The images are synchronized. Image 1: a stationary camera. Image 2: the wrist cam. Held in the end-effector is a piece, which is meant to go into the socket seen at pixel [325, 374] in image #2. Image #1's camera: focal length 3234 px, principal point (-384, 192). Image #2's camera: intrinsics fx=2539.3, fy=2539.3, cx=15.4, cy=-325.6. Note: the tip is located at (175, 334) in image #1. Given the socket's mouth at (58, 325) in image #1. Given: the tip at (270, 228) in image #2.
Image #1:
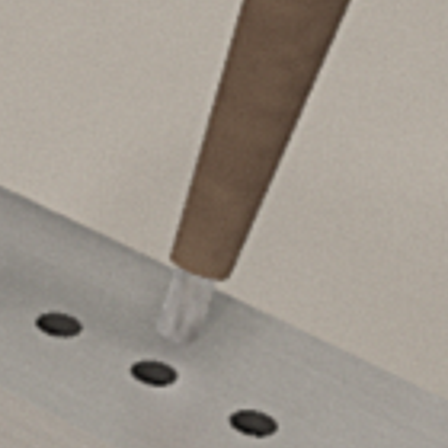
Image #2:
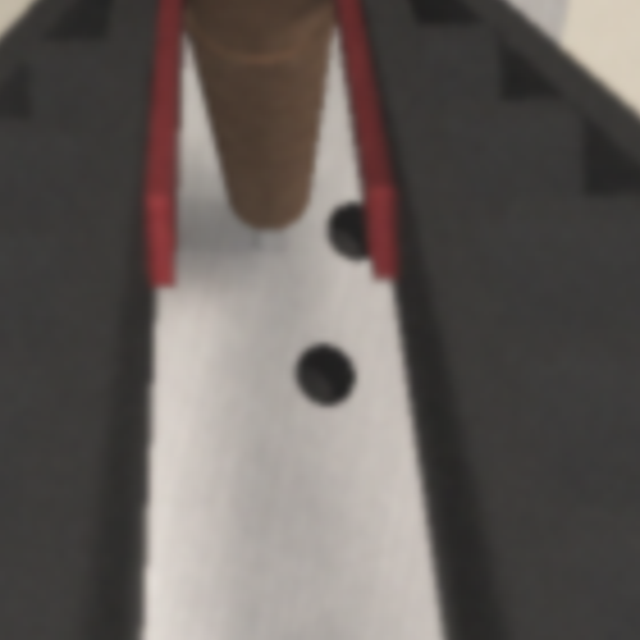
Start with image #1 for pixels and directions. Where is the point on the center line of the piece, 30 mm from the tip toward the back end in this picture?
(284, 31)
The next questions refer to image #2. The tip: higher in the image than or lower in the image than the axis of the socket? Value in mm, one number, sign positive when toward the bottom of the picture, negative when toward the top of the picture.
-9.9
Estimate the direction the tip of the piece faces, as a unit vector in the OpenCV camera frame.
[0.10, 0.55, 0.83]
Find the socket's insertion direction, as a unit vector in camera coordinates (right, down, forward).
[-0.13, 0.46, 0.88]
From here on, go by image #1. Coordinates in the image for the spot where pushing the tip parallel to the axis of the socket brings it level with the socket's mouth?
(174, 339)
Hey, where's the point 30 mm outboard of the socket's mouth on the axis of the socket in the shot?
(105, 36)
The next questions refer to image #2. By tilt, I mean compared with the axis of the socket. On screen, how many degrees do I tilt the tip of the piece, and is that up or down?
6°, up
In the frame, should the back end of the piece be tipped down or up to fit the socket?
down
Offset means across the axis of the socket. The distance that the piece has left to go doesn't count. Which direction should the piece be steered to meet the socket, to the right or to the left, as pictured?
It should be steered to the right.
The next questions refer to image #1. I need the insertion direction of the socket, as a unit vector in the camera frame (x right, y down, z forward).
[-0.06, 0.86, 0.51]
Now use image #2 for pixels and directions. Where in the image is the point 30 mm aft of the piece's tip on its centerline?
(261, 46)
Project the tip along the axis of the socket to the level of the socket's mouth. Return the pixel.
(269, 231)
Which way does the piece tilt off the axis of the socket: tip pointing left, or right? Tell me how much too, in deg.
right, 13°
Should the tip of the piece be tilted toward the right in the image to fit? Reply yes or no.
no
